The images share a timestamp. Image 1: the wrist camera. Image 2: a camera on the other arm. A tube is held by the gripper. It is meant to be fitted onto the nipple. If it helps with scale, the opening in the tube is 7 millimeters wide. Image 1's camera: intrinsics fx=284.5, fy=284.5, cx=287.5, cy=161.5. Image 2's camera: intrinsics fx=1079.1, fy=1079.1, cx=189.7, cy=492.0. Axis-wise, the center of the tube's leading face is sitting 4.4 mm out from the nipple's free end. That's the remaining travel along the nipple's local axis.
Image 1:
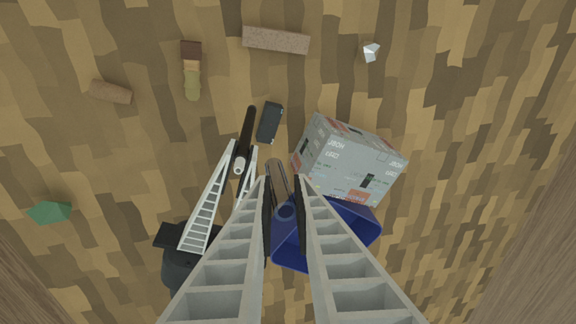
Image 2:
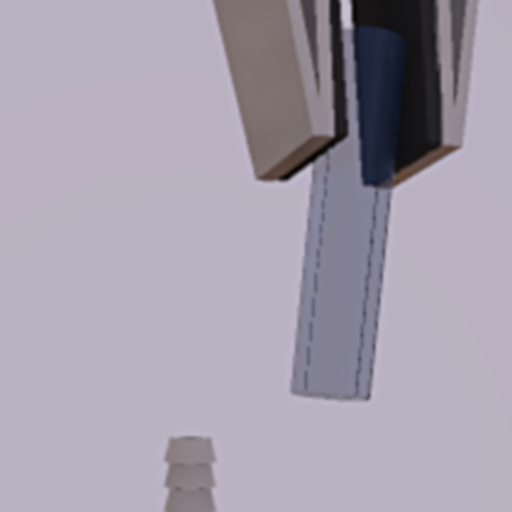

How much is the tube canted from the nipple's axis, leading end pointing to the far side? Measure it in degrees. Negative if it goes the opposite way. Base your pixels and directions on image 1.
+4
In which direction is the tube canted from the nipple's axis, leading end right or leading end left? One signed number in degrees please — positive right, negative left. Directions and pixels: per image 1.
-6
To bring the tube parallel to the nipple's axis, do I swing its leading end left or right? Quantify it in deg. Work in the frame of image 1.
Right, 6°
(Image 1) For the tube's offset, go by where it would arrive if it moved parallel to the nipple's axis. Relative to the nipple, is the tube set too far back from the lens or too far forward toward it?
Too far forward toward the lens, 8.9 mm.
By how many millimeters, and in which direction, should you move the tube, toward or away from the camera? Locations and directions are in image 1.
8.9 mm away from the camera
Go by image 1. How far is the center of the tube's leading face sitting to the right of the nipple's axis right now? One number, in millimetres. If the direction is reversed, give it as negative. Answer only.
+20.5
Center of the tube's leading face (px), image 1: (273, 165)
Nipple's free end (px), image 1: (238, 170)
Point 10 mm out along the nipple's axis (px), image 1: (236, 179)
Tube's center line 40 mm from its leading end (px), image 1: (283, 203)
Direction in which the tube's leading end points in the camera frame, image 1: [-0.16, -0.42, 0.89]
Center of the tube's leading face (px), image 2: (329, 397)
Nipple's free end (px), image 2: (190, 437)
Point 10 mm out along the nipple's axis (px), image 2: (190, 355)
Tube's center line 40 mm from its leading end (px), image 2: (360, 96)
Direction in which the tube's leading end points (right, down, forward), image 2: [-0.10, 0.99, 0.04]
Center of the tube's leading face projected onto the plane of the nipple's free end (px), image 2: (329, 430)
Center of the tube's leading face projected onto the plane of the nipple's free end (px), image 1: (273, 162)
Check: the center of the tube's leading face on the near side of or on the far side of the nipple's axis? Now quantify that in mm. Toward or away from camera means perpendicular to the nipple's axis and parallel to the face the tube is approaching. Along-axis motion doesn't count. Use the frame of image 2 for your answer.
Far side, 13.5 mm
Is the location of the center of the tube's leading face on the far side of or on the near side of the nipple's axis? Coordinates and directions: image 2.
Far side
